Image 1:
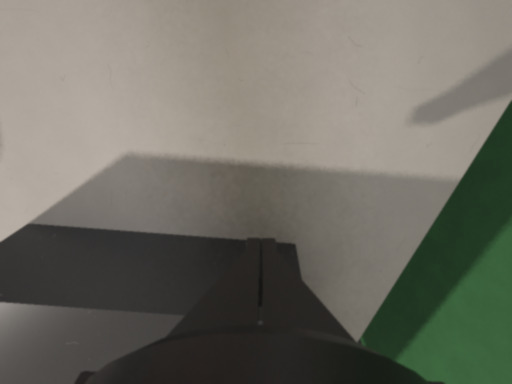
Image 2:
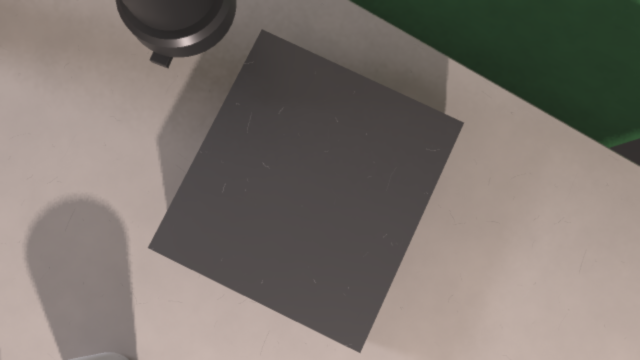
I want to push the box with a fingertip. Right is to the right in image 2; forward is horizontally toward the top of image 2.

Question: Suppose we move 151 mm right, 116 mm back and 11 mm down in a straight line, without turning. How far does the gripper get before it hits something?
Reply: About 39 mm
